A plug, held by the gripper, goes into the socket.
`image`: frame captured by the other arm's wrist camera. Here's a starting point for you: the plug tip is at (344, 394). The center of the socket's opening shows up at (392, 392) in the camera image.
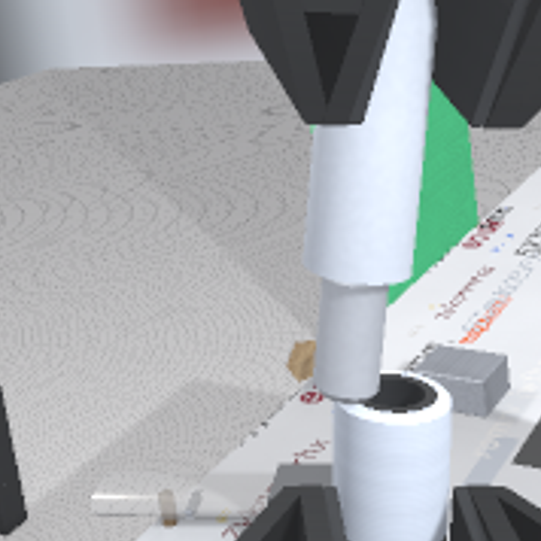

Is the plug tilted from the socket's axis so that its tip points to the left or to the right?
Left
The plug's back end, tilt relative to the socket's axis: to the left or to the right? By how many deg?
4° right
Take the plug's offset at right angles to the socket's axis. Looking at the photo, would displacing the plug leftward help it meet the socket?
No
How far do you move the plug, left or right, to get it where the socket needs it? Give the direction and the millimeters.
4.0 mm right
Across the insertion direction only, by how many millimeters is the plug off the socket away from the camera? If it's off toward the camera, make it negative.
-3.5 mm
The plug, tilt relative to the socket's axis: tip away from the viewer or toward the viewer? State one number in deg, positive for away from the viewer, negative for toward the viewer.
-2
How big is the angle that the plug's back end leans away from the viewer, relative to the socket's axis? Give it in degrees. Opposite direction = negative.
2
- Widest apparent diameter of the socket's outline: 67 px
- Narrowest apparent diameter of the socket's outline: 29 px
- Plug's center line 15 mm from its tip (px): (361, 219)
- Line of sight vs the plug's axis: 67°
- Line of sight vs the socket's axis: 65°
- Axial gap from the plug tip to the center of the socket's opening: 1.2 mm
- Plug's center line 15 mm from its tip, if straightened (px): (347, 220)
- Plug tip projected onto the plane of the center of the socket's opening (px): (344, 407)
